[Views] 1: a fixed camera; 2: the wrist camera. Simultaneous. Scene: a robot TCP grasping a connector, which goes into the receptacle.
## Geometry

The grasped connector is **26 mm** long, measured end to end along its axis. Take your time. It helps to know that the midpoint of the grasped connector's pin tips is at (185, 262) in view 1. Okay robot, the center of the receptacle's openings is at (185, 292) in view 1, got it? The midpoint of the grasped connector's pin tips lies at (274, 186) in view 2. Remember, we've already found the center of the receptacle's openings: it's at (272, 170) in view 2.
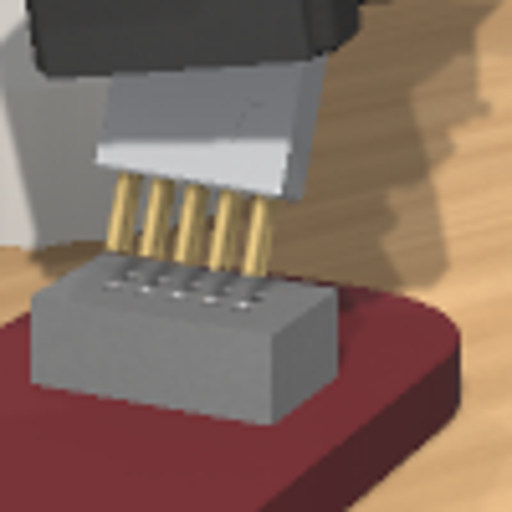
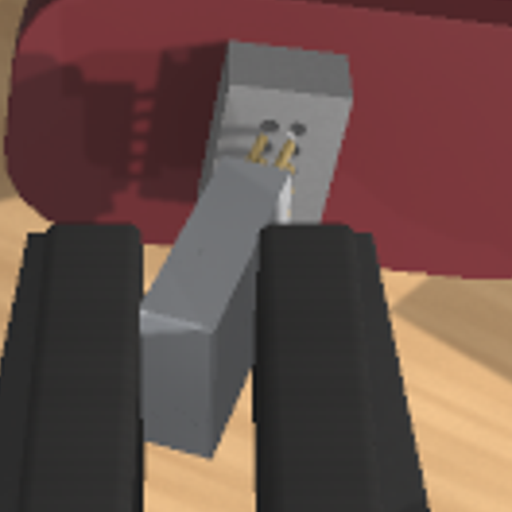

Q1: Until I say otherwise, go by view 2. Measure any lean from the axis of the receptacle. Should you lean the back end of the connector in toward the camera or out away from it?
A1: away
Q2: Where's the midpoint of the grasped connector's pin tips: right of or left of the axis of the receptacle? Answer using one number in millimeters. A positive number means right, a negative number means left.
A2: 0
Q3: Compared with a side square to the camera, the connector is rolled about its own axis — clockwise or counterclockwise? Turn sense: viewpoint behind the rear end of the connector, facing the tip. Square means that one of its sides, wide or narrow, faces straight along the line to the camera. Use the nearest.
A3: Counterclockwise
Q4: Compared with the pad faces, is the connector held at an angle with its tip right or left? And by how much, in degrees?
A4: Right, 19 deg
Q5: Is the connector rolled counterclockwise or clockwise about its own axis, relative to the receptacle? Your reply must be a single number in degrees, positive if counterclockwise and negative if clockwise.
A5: 8
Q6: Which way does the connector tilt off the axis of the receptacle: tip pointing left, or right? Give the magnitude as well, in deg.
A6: Right, 19 deg
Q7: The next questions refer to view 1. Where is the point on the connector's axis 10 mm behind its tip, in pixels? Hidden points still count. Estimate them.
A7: (209, 122)
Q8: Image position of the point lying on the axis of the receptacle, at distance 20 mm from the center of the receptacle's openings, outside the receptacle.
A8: (185, 17)
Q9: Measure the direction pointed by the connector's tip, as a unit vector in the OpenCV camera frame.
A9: [-0.17, 0.98, -0.07]
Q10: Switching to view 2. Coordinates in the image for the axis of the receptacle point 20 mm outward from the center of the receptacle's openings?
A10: (282, 336)
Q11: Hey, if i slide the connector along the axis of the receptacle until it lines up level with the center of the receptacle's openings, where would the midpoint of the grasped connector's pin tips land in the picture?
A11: (273, 170)
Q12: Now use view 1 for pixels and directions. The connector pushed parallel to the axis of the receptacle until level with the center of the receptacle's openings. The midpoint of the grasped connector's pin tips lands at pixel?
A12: (184, 292)
